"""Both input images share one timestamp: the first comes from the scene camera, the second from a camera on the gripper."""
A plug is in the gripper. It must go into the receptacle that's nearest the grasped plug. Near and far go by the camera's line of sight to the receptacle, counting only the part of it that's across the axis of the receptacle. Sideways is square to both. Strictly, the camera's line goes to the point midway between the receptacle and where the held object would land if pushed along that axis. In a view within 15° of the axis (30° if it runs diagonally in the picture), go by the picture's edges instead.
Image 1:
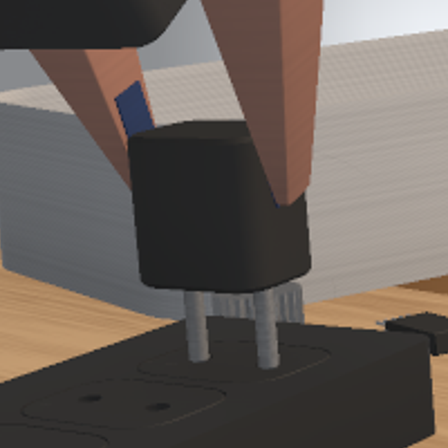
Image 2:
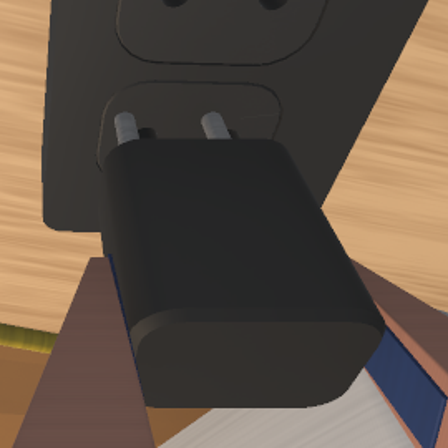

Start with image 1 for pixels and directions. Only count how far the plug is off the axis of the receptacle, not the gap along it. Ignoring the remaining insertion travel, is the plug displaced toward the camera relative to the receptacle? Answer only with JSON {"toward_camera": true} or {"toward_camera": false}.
{"toward_camera": true}
